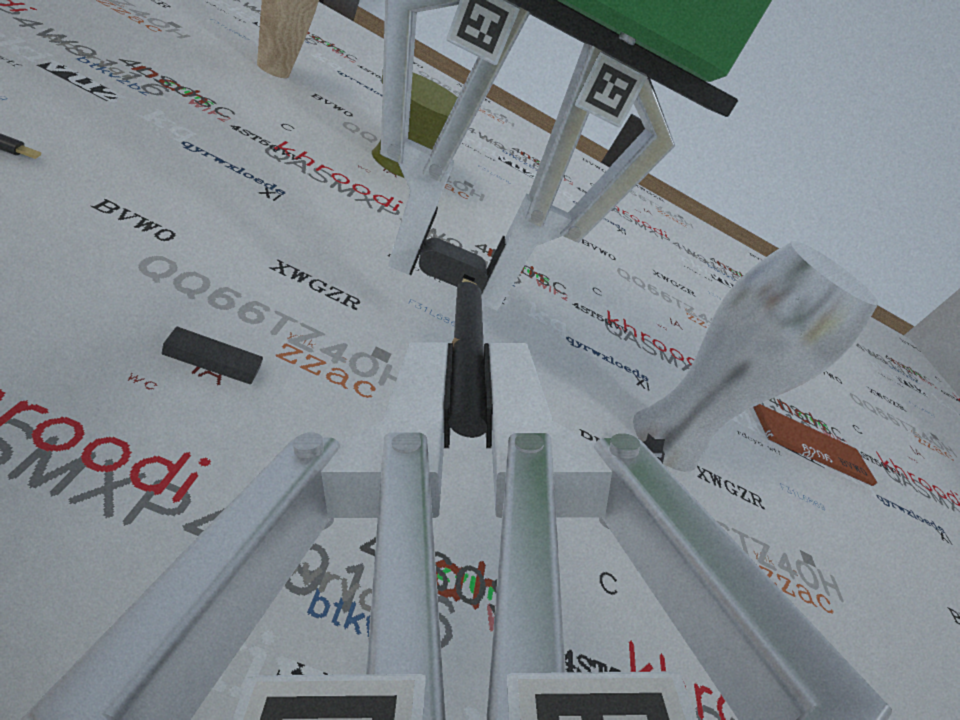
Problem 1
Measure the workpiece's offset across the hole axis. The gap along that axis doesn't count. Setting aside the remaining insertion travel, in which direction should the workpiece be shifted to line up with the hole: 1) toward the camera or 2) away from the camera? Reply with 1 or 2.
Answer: 2

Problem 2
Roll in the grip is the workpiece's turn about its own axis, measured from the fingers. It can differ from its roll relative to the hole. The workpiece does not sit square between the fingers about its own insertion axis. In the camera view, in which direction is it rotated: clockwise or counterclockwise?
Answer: Clockwise

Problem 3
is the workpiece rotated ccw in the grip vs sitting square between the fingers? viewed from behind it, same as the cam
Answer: no
